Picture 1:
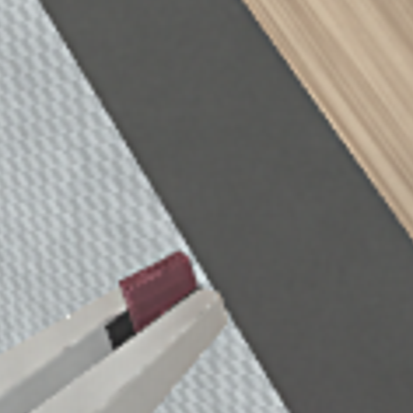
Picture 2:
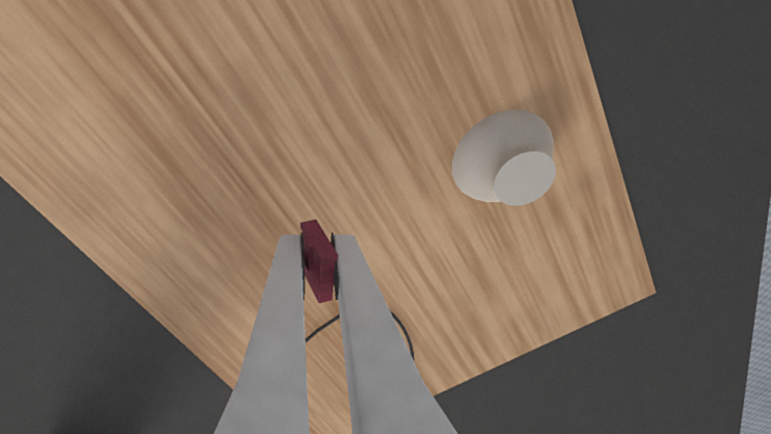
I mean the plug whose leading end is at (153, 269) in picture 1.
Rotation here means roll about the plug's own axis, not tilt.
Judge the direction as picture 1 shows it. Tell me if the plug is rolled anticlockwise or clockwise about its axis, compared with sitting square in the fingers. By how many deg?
clockwise, 18 degrees

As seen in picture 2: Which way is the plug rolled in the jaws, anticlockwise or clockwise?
anticlockwise

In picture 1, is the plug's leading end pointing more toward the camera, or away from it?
toward

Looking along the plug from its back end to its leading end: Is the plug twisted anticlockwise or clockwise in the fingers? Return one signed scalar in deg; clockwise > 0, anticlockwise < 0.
-18

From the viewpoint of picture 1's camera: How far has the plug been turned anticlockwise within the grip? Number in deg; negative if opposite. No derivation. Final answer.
-18
